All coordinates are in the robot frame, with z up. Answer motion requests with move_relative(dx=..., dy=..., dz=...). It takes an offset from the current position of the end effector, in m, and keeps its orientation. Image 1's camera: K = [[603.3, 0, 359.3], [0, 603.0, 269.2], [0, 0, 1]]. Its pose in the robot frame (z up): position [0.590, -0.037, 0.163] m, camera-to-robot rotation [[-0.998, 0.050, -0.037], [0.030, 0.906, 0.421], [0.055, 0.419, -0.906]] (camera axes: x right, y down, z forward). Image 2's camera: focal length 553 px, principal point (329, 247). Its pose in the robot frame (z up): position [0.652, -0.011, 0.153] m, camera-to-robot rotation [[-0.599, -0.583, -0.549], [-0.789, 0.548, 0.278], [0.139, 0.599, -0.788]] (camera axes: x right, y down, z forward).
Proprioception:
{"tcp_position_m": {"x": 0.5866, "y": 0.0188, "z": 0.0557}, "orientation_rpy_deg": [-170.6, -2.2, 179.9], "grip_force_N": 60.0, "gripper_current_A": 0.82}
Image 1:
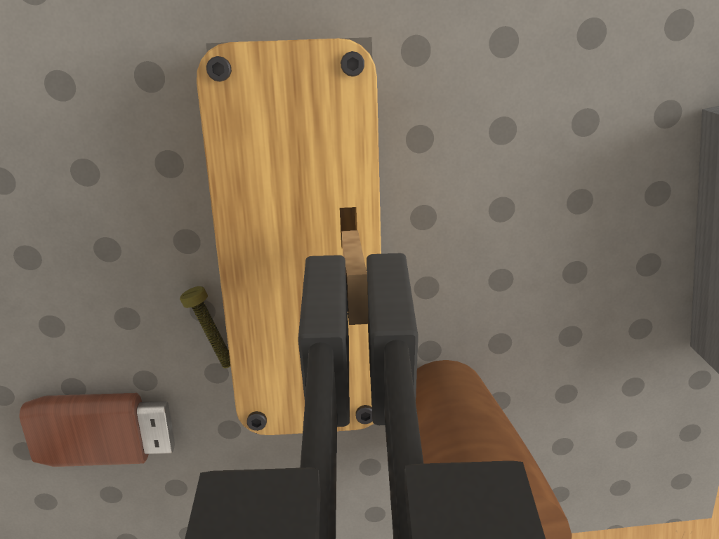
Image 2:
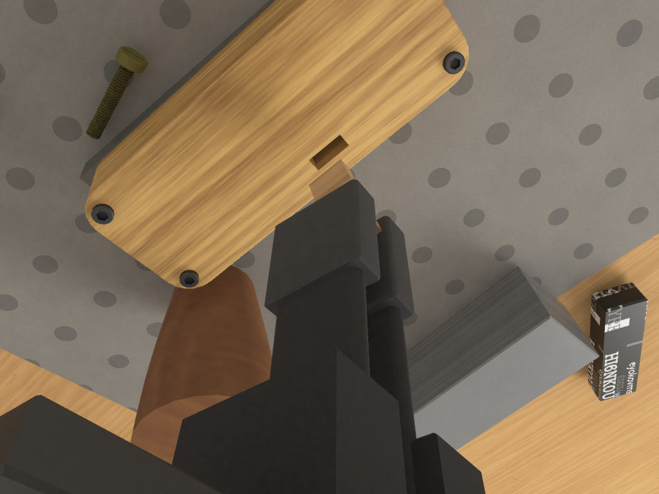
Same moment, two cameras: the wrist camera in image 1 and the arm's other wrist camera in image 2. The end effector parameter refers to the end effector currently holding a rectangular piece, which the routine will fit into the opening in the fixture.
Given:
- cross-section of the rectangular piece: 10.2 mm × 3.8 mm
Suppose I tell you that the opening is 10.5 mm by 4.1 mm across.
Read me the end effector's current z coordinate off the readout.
0.0557 m
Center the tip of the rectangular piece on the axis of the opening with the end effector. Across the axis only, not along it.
move_relative(dx=0.0000, dy=-0.0027, dz=-0.0002)
